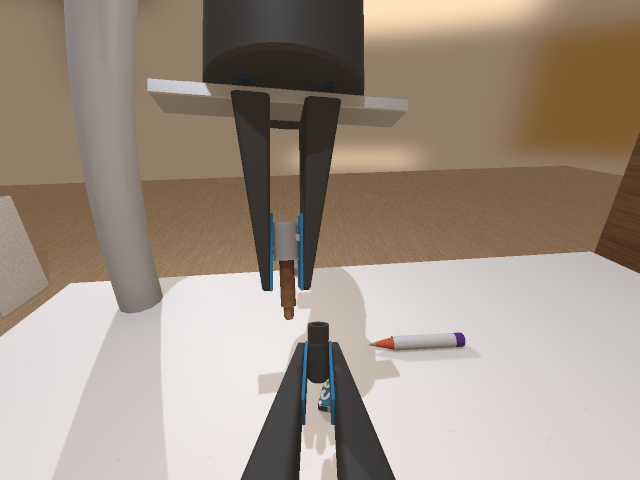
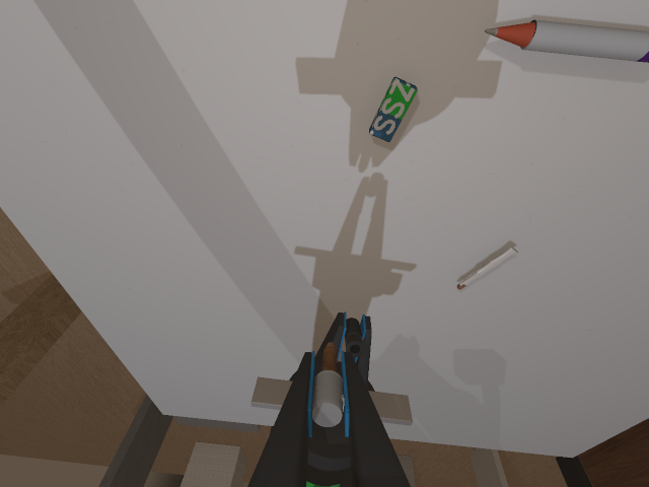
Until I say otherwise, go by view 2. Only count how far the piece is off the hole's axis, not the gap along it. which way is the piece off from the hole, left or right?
left
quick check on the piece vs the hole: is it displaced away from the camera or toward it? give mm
toward the camera, 5 mm
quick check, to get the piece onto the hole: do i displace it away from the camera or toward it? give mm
away from the camera, 5 mm
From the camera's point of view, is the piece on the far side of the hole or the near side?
The near side
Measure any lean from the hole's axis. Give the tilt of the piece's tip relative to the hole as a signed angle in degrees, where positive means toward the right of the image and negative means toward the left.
+2°
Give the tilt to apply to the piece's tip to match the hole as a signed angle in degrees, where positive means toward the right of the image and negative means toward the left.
-2°
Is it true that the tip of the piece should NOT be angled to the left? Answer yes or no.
no
